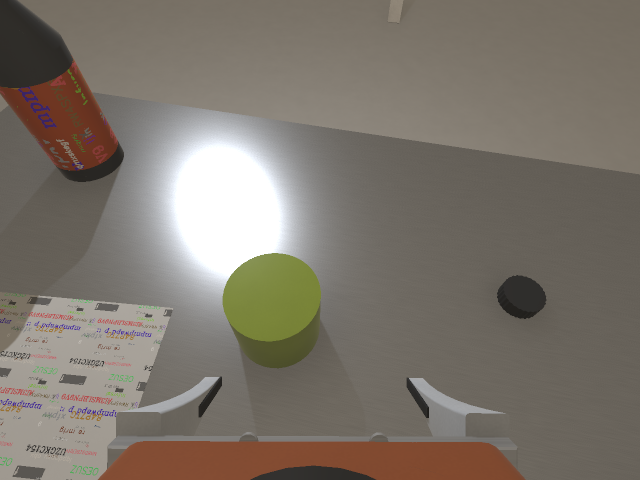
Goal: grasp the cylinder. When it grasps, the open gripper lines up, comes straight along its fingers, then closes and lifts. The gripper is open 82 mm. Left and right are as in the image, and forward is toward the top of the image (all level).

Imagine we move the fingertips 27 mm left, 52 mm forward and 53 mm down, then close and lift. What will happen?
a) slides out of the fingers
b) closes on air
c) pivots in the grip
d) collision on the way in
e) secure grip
e

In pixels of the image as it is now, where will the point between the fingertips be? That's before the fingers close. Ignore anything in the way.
(273, 319)

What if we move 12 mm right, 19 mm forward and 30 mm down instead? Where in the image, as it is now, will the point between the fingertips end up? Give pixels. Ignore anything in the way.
(337, 359)

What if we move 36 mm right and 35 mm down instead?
(382, 399)

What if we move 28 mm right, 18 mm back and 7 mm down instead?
(378, 430)

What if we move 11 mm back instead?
(314, 407)

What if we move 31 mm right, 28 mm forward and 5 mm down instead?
(375, 326)
